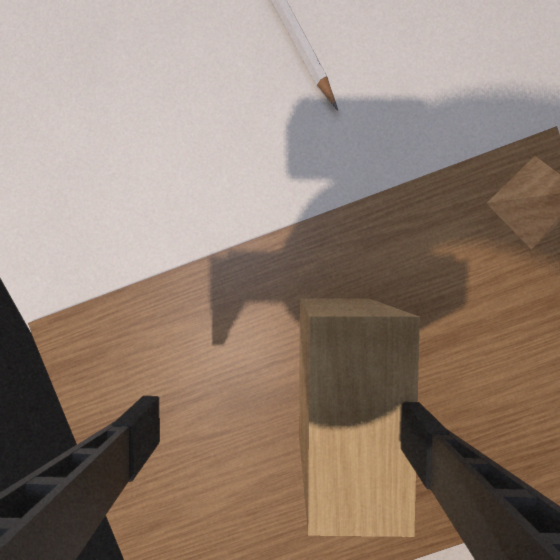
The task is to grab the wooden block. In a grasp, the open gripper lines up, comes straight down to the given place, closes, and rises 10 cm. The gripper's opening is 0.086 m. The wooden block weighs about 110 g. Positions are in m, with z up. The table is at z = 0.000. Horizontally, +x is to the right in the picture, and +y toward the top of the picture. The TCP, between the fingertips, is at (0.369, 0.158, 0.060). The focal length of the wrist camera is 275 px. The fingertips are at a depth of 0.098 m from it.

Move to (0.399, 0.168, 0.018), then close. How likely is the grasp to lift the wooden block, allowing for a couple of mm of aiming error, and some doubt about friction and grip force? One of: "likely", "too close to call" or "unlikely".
likely

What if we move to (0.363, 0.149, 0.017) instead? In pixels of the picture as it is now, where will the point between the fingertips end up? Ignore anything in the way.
(268, 392)

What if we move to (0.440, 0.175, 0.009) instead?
(412, 339)
